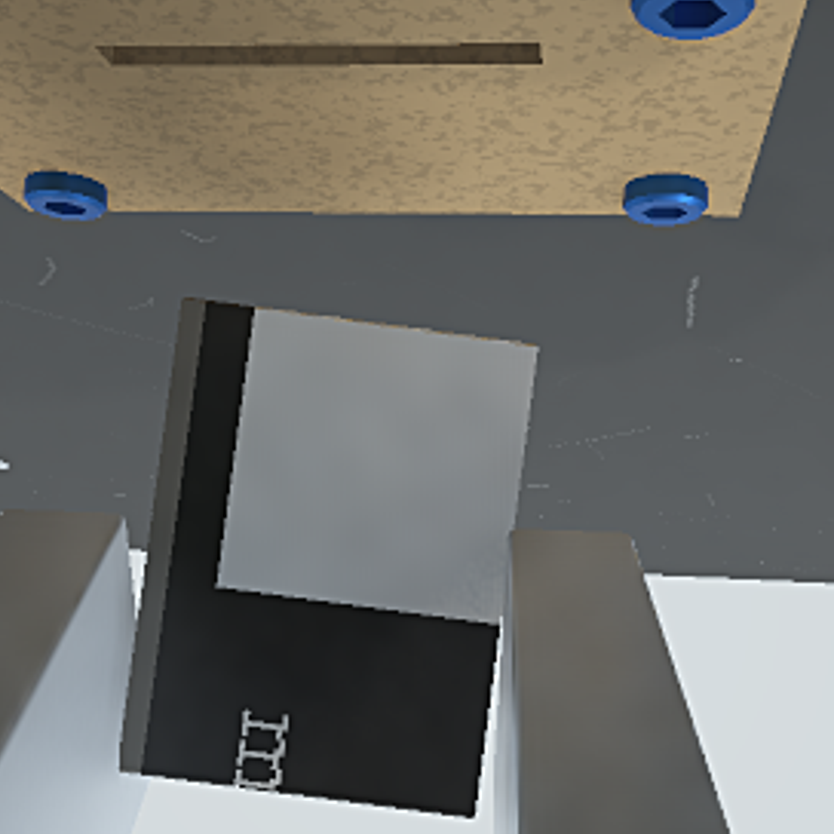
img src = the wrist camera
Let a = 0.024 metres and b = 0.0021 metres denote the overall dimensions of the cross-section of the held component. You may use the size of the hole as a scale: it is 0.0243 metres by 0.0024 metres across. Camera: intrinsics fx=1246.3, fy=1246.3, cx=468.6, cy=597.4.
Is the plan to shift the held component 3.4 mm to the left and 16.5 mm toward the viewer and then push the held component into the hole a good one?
Not yet. Swing the held component's tail end 5 degrees to the right, pivoting on its leading end. Twist it 7 degrees anticlockwise, as seen from its tail end. Then make that move, and guide it straight in.
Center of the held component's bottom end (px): (361, 323)
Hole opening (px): (318, 55)
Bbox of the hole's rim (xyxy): [94, 43, 542, 66]
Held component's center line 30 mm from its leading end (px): (301, 764)
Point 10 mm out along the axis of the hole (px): (309, 237)
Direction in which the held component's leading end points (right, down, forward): [0.13, -0.99, 0.02]
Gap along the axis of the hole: 10.5 mm
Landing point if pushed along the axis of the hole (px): (368, 169)
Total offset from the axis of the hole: 16.8 mm
